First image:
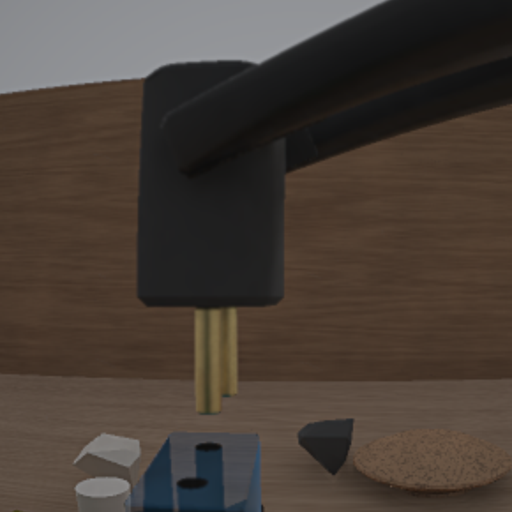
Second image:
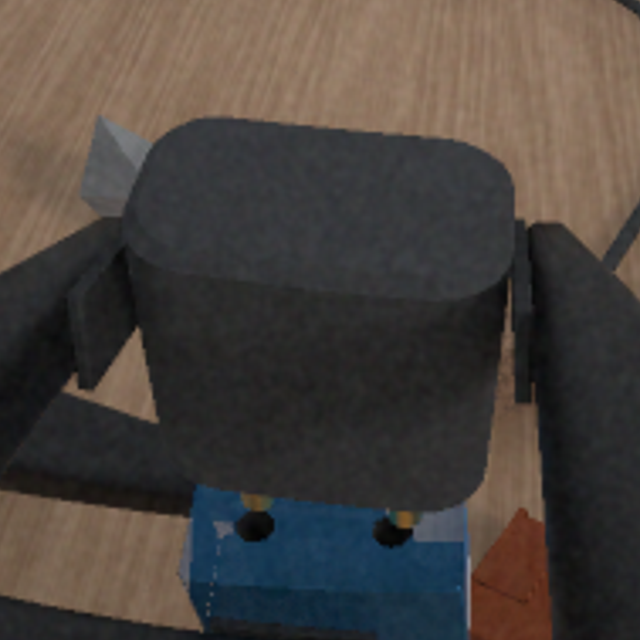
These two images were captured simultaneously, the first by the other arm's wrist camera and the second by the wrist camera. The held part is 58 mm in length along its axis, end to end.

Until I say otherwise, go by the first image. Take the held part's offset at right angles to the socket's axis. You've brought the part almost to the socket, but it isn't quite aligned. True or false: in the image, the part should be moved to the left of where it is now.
True

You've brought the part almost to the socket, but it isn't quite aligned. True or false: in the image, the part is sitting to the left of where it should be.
False

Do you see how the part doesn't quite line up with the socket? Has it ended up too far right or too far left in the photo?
It's ended up too far right.

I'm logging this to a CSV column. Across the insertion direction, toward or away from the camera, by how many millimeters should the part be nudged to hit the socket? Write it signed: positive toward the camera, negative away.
2.1

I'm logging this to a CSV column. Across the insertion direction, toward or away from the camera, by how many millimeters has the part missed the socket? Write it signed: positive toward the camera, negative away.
-2.1

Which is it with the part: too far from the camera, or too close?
Too far from the camera, 2.1 mm.

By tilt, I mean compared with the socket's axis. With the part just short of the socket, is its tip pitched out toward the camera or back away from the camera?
Out toward the camera

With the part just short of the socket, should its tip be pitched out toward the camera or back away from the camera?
Back away from the camera

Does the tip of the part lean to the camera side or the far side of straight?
It leans to the camera side, by 5°.
